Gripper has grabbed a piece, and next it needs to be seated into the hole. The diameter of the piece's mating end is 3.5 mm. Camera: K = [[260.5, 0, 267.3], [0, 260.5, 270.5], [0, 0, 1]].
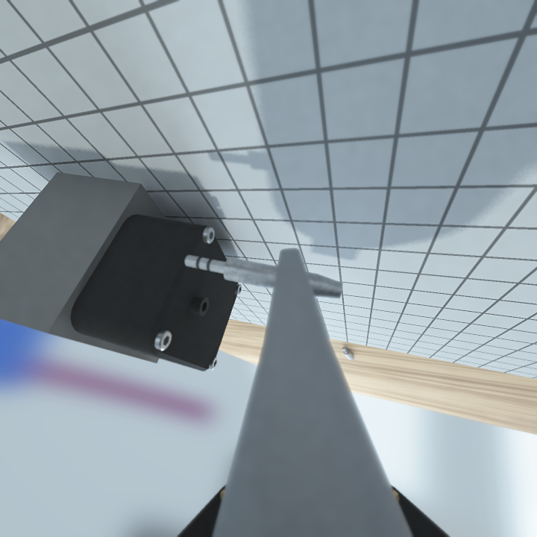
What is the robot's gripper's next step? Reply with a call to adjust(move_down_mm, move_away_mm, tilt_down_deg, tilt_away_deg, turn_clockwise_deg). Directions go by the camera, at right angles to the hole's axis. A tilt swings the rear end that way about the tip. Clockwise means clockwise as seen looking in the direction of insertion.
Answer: adjust(14.6, 28.3, 0, 0, 0)
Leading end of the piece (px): (186, 260)
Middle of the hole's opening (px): (204, 306)
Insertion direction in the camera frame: [-0.96, -0.19, 0.21]
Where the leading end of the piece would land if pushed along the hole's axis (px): (177, 258)
